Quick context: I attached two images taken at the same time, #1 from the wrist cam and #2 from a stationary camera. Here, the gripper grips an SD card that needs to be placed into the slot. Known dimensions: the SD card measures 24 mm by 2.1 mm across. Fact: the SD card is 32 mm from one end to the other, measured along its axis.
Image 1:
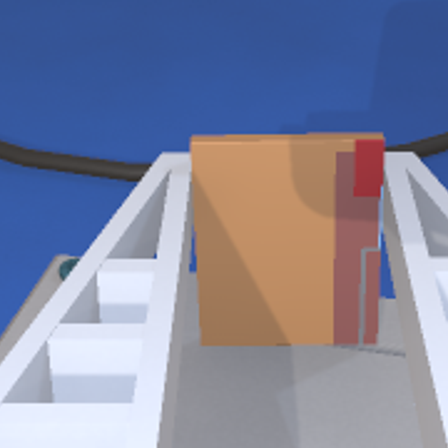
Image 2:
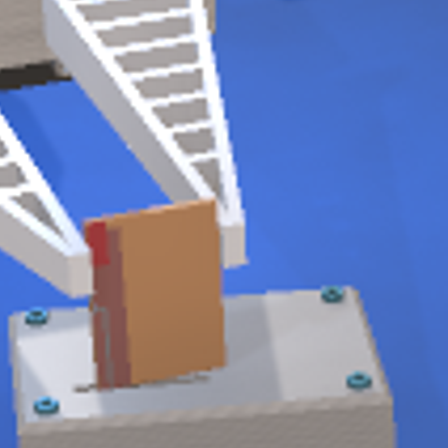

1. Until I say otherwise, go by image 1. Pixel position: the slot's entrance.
(318, 338)
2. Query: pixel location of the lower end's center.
(288, 341)
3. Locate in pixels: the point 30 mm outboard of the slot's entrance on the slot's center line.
(319, 149)
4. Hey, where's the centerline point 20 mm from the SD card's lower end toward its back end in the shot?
(287, 218)
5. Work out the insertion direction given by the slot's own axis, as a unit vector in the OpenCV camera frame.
[0.02, 0.90, 0.44]
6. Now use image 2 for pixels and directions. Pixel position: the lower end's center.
(161, 377)
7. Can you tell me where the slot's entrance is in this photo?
(141, 383)
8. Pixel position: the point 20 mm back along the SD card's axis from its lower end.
(154, 274)
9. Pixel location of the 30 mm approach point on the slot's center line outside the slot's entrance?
(129, 227)
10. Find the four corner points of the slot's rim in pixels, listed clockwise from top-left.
(73, 386), (208, 375), (209, 381), (74, 392)
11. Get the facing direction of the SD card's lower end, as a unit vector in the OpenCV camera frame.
[0.01, 0.81, 0.59]
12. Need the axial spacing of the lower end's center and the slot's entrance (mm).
0.1 mm
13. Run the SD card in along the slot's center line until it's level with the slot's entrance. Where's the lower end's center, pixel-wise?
(161, 378)
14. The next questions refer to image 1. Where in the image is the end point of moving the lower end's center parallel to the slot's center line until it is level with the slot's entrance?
(288, 342)
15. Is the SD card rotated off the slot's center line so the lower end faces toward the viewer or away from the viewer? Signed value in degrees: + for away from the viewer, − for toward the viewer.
0.0
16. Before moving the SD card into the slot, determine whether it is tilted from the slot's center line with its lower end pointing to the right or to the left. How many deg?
0.0 deg
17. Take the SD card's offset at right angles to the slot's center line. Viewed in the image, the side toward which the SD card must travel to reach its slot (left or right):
Right
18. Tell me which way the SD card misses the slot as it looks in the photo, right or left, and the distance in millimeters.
Left, 4.0 millimeters
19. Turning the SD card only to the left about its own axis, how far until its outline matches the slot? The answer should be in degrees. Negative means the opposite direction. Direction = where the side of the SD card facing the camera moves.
13.5
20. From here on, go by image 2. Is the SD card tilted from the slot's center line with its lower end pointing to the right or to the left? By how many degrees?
0.0 deg
